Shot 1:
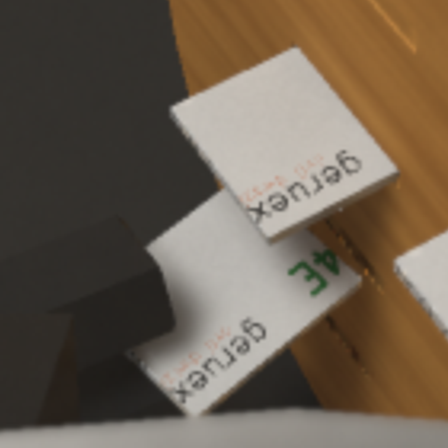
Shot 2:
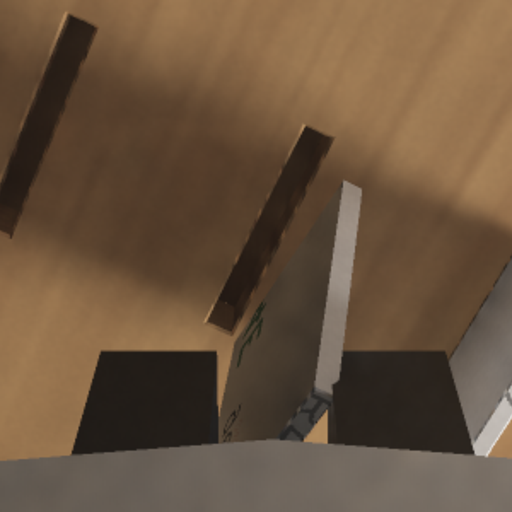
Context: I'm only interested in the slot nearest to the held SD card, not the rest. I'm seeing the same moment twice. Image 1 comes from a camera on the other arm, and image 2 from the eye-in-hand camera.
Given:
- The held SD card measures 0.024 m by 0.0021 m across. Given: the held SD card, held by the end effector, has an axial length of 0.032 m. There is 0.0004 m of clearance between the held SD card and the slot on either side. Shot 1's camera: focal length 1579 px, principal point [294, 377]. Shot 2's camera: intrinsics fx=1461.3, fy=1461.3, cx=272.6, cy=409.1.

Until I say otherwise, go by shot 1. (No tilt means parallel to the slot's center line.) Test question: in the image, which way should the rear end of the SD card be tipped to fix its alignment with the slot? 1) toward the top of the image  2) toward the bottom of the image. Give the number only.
1

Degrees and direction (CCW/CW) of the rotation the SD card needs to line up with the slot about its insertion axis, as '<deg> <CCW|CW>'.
3.3 CCW

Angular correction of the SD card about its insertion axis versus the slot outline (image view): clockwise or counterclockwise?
counterclockwise

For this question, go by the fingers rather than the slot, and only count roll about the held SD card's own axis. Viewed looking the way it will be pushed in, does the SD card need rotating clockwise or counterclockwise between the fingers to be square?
counterclockwise

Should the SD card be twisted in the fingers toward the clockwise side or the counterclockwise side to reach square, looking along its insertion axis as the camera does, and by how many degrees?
the counterclockwise side, 27.7 degrees

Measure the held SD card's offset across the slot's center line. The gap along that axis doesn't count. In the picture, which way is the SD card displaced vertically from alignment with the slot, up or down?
Up

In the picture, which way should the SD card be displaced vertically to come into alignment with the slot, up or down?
Down

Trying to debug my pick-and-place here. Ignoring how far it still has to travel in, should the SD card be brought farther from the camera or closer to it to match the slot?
Farther

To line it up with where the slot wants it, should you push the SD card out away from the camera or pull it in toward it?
Push out

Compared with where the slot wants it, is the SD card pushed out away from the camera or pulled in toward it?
Pulled in

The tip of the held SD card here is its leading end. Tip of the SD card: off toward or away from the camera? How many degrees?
Away, 6.9°
